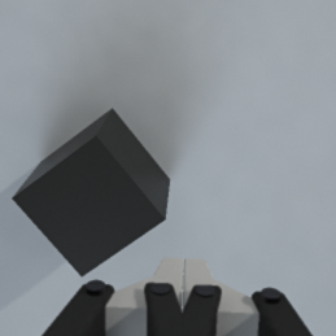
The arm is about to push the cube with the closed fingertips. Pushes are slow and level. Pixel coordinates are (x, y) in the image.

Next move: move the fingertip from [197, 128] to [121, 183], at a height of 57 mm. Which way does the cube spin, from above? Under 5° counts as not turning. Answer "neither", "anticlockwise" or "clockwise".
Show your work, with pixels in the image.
In the image, it goes mostly left.
The center of mass is at [97, 188]. Projected to the push's height, it's at [90, 203].
The push's line passes through the center of mass.
Pushing left, through the center of mass, slides it with almost no turn.
Answer: neither
